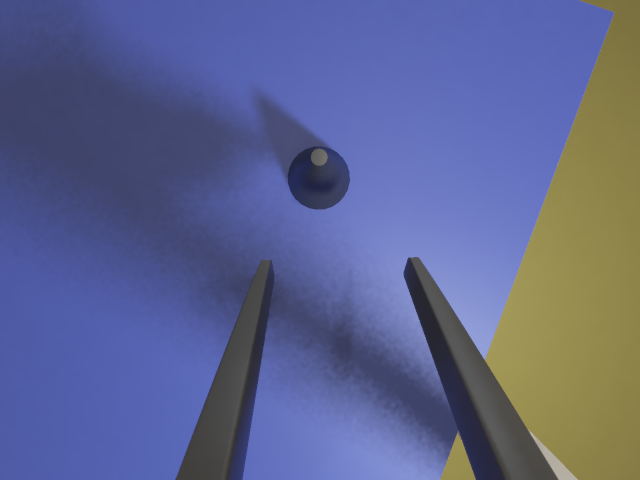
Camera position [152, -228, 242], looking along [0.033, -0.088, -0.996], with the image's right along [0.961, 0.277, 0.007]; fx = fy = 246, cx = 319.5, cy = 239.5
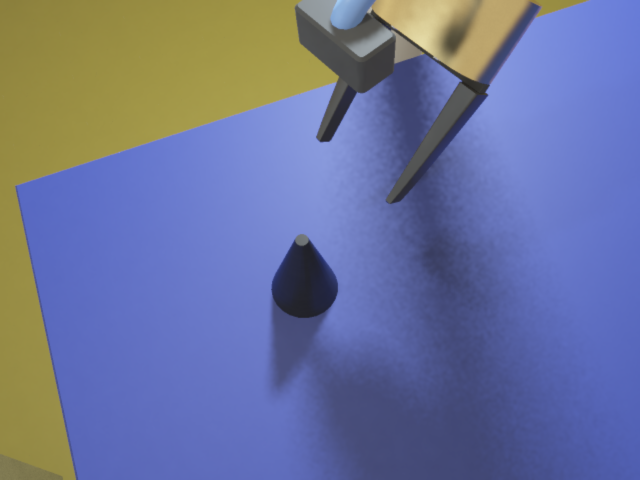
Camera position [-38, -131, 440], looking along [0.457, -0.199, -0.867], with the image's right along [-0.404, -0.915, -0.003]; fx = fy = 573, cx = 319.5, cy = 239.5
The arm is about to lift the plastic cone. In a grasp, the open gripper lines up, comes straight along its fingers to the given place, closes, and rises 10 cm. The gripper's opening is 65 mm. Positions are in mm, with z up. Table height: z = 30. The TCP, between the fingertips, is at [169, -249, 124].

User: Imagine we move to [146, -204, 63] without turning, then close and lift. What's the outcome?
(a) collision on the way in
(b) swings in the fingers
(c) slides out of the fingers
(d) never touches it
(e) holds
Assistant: e
